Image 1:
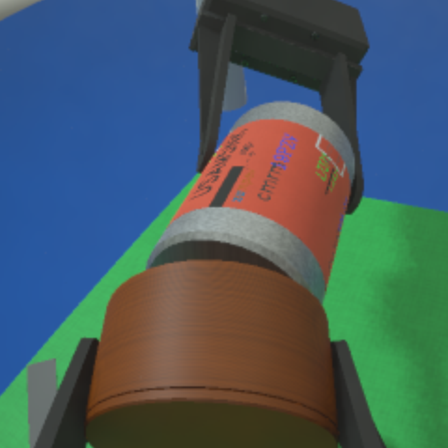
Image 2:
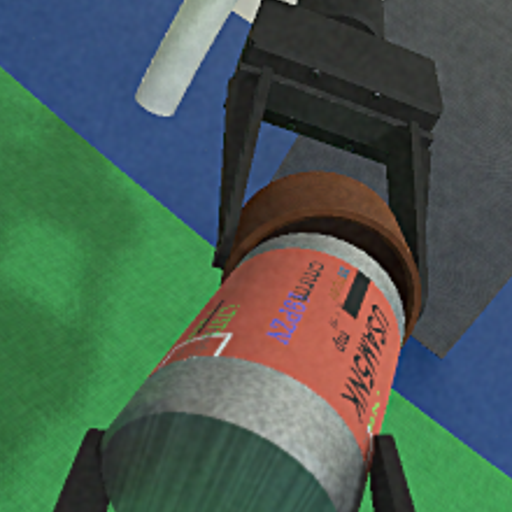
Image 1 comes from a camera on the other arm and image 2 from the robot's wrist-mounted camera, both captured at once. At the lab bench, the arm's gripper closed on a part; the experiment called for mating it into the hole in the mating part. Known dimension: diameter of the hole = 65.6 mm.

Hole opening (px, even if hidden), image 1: (216, 331)
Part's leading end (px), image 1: (226, 305)
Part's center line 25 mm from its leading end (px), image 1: (247, 258)
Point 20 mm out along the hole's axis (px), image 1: (219, 284)
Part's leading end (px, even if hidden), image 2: (314, 315)
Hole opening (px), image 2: (321, 303)
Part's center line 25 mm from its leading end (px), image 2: (296, 352)
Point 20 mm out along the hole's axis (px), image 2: (324, 331)
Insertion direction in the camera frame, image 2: [-0.07, -0.38, 0.92]
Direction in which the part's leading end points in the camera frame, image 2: [0.22, -0.37, 0.90]
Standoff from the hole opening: 10.5 mm
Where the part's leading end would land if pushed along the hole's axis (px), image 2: (313, 301)
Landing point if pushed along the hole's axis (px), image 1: (225, 331)
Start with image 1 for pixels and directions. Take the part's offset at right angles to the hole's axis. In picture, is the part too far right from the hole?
Yes
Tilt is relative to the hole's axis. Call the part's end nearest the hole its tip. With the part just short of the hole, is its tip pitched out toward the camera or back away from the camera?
Out toward the camera
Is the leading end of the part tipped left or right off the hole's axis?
Left
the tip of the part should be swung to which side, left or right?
right
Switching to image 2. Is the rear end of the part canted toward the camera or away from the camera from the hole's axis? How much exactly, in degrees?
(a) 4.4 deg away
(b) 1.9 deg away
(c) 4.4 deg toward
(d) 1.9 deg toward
d
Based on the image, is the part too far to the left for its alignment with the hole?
Yes
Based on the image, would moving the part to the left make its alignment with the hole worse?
Yes
